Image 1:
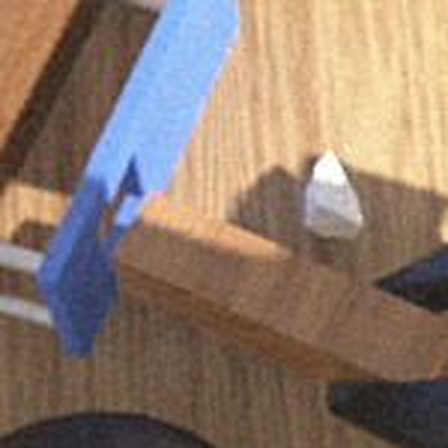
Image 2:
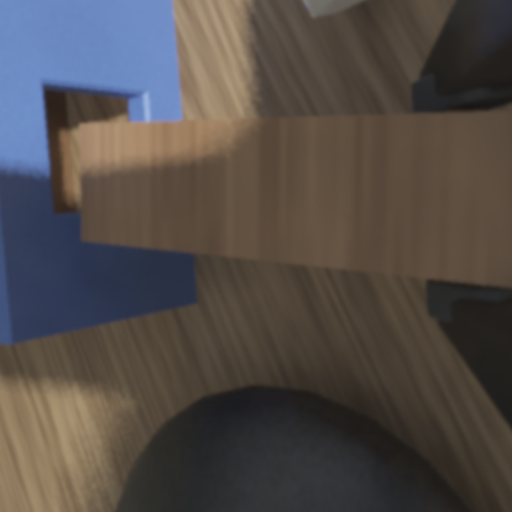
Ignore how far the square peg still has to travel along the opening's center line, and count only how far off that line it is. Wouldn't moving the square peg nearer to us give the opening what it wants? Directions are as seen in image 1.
No
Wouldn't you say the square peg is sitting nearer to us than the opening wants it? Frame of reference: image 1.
Yes
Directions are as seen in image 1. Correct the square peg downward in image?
No
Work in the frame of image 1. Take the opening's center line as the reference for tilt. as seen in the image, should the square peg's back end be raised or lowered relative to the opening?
it should be raised.
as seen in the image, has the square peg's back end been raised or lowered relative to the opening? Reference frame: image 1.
it's been lowered.
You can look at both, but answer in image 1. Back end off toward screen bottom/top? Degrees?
Toward screen bottom, 6°
